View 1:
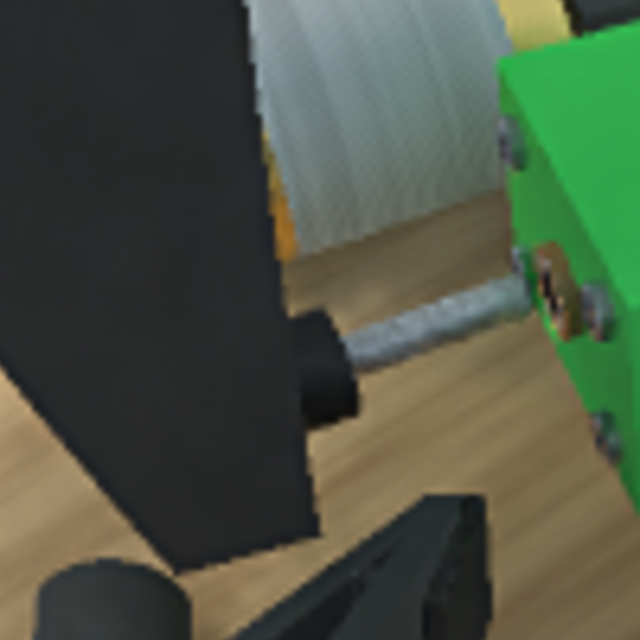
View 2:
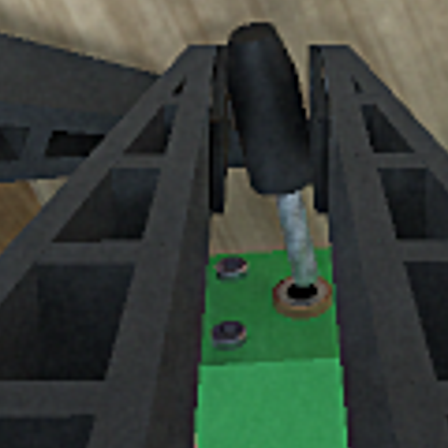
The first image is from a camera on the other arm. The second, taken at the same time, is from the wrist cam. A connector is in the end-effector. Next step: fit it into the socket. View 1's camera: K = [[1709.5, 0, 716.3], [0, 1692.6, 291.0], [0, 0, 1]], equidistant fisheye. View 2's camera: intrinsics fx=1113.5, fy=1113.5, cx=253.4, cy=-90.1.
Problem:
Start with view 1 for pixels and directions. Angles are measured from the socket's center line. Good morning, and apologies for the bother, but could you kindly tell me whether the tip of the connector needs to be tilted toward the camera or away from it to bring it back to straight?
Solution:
Toward
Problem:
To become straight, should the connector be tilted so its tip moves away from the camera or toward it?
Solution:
It should be tilted so its tip moves toward the camera.
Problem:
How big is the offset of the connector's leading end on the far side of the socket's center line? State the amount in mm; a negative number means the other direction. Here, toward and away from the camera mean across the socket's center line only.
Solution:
+1
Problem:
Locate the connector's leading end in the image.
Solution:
(528, 292)
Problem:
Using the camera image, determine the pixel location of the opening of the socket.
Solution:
(550, 293)
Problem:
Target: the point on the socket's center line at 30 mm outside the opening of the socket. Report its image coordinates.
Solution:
(224, 392)
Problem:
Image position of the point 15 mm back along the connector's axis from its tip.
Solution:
(371, 349)
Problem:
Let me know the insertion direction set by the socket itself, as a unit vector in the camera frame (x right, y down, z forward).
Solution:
[0.92, -0.29, 0.27]
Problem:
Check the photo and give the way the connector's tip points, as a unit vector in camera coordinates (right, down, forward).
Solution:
[0.86, -0.33, 0.39]
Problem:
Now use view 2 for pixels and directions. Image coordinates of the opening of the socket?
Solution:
(302, 291)
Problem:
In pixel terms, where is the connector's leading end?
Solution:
(306, 280)
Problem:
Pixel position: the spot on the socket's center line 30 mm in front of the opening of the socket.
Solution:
(287, 106)
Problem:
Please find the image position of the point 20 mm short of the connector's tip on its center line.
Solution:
(281, 164)
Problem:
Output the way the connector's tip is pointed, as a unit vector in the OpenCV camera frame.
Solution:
[0.20, 0.93, 0.30]
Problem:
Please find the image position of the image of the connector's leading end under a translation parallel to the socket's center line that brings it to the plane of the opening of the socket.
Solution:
(307, 291)
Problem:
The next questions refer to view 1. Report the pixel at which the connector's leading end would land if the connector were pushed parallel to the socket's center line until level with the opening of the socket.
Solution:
(547, 287)
